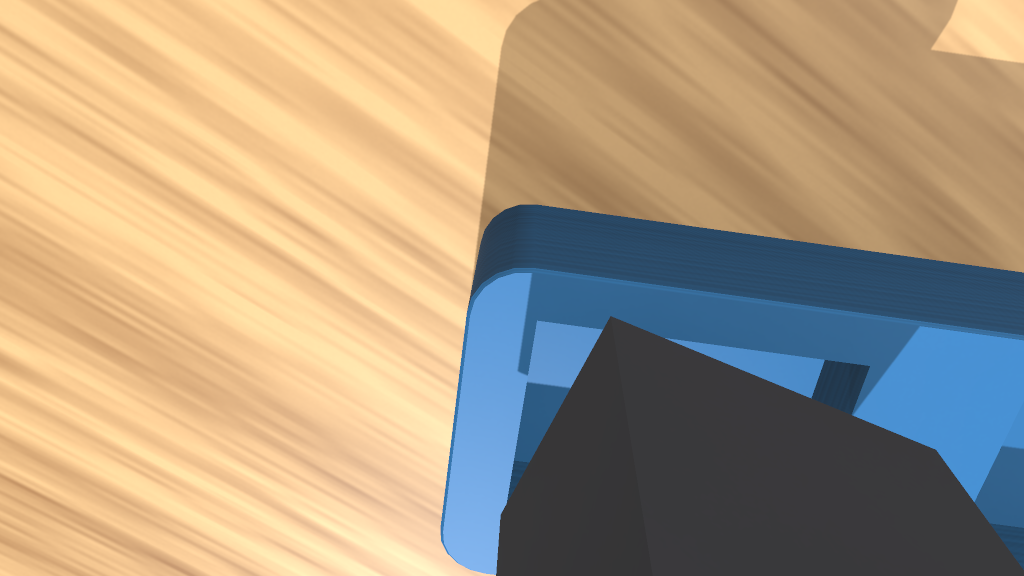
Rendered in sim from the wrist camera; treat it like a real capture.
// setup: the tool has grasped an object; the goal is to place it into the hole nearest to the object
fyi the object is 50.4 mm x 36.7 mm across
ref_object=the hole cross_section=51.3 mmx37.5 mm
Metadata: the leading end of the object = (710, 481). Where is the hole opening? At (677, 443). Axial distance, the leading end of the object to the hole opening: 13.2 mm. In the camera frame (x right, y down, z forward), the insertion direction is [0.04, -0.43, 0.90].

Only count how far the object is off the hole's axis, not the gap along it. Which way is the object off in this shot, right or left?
It's off to the right.
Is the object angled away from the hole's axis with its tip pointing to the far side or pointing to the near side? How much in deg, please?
0°
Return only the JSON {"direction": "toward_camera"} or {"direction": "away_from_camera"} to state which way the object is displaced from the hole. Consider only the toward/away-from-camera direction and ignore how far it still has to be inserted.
{"direction": "toward_camera"}
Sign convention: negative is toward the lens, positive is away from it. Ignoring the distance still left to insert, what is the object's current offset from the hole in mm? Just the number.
-2.3
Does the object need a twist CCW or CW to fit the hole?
It needs a 16° twist CCW.
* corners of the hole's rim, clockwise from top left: (537, 320), (870, 366), (799, 551), (505, 512)
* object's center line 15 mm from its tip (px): (732, 557)
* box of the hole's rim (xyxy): [505, 320, 870, 551]
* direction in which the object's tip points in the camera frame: [0.04, -0.43, 0.90]
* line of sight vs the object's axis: 40°
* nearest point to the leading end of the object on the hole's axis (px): (690, 498)
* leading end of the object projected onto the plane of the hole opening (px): (694, 427)
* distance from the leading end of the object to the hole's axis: 4.1 mm
